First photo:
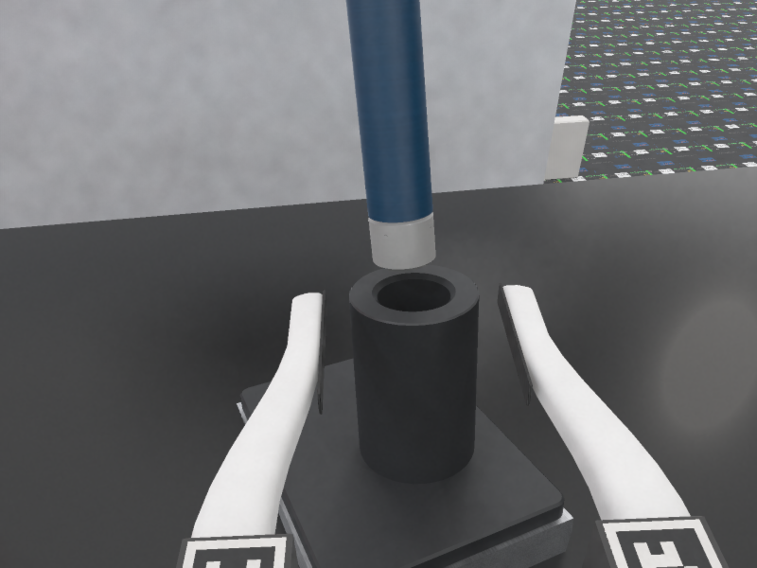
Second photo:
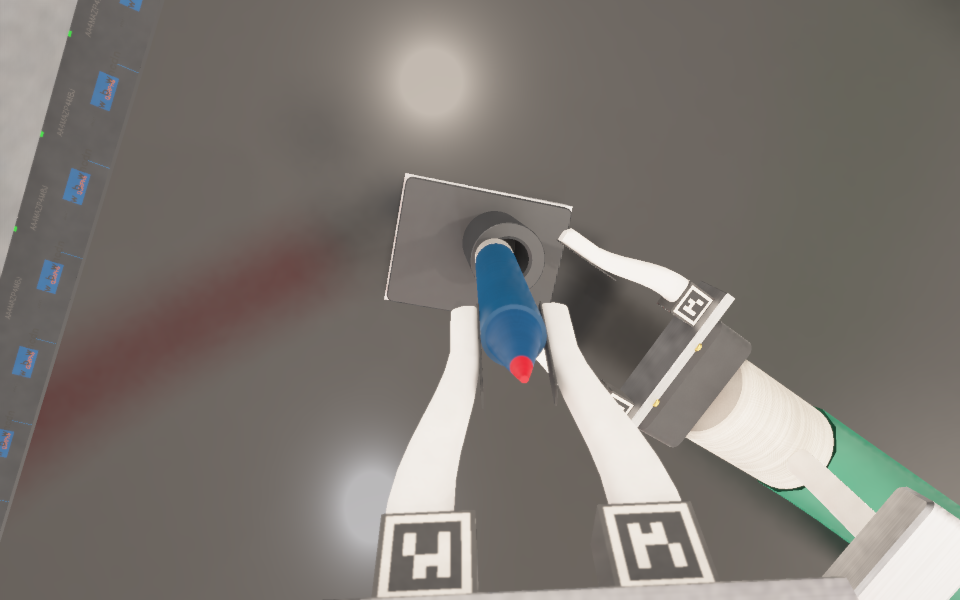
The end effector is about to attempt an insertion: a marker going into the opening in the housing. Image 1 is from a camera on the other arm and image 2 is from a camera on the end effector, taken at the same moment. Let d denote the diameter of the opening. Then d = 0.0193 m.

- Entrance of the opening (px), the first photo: [413, 291]
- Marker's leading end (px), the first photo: [404, 260]
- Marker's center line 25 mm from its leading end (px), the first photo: [396, 168]
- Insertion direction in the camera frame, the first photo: [0.04, 0.89, 0.45]
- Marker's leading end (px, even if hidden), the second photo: [494, 257]
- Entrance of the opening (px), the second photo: [508, 260]
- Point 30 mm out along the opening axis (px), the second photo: [519, 274]
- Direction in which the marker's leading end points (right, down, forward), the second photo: [-0.02, -0.26, 0.97]
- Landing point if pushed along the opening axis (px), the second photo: [492, 254]
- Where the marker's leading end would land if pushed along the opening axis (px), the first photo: [405, 279]
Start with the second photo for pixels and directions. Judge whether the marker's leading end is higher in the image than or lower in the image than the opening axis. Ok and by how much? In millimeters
2.6 mm higher
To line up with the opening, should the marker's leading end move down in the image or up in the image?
Down
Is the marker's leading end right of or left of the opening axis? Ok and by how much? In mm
7.1 mm left
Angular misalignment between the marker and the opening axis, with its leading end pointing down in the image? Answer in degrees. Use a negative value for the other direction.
0
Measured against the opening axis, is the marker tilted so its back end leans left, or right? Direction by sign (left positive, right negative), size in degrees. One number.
+5
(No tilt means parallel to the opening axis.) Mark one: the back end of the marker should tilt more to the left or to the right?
right
